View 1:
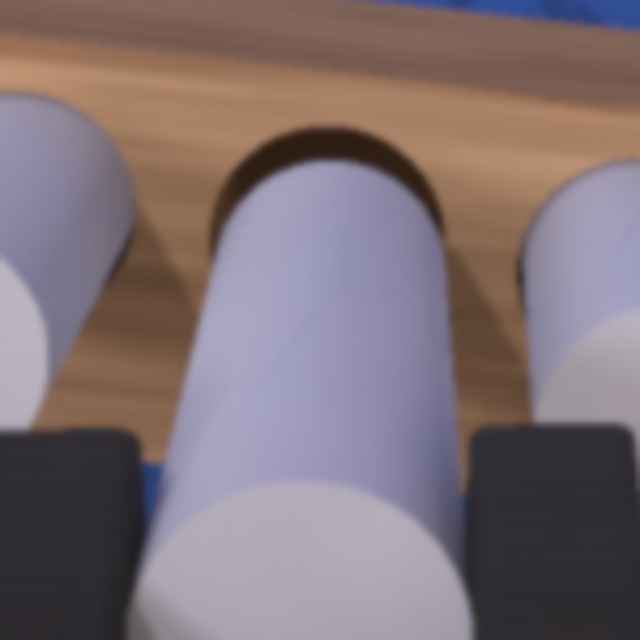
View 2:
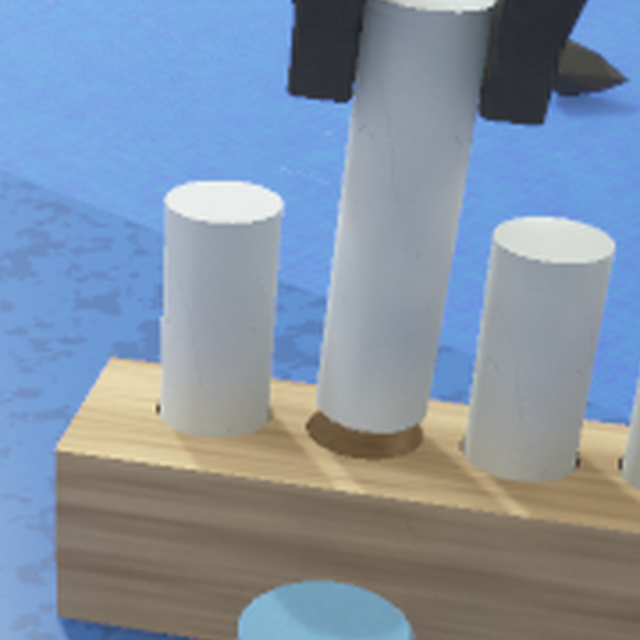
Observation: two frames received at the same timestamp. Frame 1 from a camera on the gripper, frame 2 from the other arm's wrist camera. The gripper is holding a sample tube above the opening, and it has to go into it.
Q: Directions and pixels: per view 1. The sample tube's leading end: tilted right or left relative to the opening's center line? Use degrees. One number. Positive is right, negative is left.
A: -2
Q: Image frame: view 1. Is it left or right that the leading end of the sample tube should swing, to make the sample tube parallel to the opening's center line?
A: Right
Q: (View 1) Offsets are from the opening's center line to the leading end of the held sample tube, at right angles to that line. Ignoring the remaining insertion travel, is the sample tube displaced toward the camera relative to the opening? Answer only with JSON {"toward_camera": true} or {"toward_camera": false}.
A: {"toward_camera": false}
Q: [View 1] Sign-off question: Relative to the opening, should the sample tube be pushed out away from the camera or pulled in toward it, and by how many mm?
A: In toward the camera, 1.0 mm
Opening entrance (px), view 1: (327, 240)
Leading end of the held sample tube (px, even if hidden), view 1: (330, 269)
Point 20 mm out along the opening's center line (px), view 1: (312, 306)
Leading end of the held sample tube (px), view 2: (370, 408)
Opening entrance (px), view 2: (365, 430)
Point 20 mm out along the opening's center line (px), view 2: (374, 335)
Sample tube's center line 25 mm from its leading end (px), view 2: (388, 286)
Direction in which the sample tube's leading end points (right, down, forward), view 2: [-0.08, 0.84, 0.54]
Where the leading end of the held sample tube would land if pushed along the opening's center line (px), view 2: (368, 433)
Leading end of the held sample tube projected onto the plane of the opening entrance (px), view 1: (334, 252)
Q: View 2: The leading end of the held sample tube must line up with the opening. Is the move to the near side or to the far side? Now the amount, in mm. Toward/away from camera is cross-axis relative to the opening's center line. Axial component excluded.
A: 1.2 mm to the far side
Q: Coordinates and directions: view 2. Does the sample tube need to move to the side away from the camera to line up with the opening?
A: Yes
